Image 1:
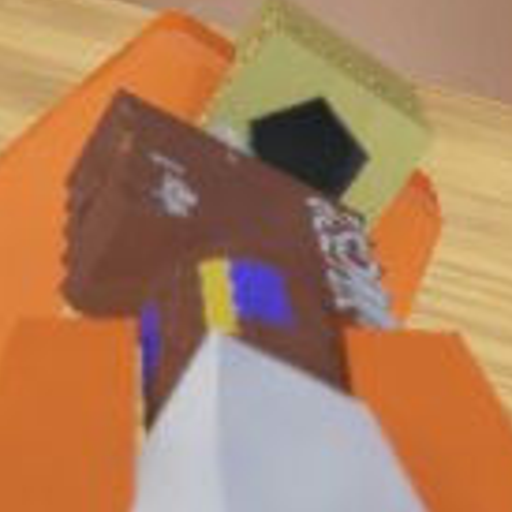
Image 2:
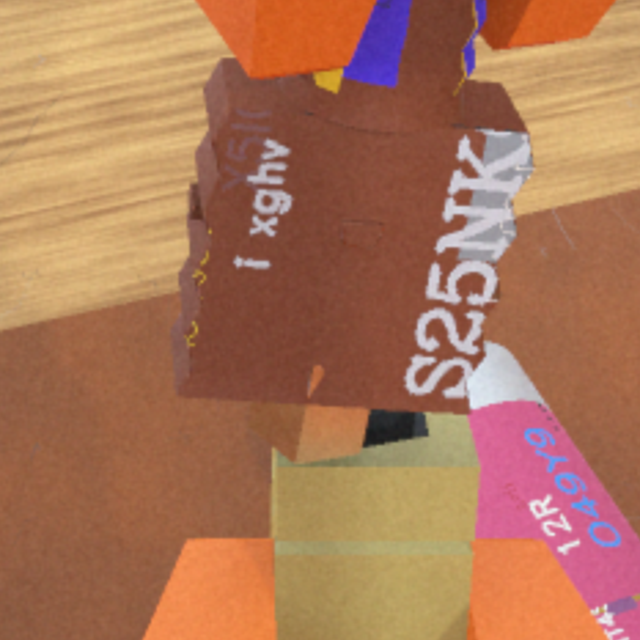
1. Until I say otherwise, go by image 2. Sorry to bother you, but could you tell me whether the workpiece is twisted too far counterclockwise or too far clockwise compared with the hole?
Counterclockwise
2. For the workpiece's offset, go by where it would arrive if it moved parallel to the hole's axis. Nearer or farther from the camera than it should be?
nearer
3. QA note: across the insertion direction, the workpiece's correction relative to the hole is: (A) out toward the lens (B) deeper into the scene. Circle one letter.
B
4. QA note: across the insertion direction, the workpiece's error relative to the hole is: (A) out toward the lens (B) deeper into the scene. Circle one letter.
A
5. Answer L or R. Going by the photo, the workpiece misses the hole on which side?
L
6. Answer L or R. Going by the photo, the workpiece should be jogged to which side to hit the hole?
R
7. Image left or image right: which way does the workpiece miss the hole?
Image left
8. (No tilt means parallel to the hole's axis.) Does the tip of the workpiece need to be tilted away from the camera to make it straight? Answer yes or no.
no
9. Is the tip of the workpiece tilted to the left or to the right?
The tip is tilted to the left.
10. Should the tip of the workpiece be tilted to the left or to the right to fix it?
The tip should be tilted to the right.
